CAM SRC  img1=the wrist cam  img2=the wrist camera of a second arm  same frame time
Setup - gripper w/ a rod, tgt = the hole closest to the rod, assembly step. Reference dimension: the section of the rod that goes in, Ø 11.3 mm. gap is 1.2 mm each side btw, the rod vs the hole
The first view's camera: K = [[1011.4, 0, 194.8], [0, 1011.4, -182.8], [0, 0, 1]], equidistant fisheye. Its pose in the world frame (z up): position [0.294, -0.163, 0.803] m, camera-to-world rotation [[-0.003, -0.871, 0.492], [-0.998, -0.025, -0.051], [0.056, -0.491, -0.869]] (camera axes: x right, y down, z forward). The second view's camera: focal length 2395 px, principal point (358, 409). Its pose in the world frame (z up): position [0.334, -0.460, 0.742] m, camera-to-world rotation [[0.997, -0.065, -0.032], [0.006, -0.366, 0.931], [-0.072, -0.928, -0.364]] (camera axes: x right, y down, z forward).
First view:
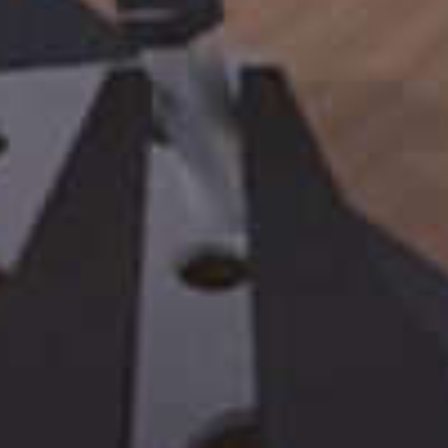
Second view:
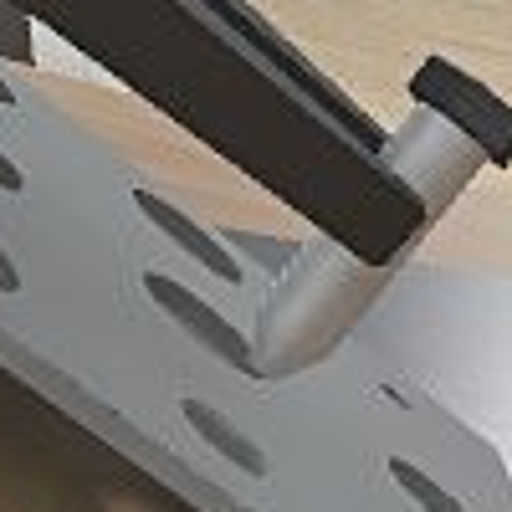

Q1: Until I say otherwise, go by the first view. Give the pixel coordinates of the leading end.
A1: (234, 227)

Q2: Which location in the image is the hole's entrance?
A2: (215, 262)

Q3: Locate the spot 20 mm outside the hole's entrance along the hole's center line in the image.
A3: (210, 168)

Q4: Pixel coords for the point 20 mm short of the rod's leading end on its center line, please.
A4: (205, 129)

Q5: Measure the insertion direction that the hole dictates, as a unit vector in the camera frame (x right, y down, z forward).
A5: [0.05, 0.96, 0.28]

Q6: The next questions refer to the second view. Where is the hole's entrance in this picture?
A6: (228, 439)

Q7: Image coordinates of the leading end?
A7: (259, 372)

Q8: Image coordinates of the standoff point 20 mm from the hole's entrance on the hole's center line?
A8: (328, 323)

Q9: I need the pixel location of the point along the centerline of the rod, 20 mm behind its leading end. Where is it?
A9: (359, 248)

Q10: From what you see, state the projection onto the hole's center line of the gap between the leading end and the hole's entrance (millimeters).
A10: 10.2

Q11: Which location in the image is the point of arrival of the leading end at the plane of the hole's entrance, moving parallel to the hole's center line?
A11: (208, 431)

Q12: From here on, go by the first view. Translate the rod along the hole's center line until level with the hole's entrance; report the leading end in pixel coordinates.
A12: (236, 272)

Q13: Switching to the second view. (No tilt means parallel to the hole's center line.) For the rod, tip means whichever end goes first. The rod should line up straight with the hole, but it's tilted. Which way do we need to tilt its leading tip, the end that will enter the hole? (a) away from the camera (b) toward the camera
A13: a

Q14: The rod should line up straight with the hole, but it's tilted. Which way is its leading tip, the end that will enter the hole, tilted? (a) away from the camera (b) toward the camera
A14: b

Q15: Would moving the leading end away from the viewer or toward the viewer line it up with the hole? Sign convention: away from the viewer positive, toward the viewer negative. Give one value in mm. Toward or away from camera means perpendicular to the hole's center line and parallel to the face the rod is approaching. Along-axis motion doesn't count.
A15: 3.8

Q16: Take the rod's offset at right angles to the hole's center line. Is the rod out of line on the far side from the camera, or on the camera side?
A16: On the camera side, 3.8 mm.

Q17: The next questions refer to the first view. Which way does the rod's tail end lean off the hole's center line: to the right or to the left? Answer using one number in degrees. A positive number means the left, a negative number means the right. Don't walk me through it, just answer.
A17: 11
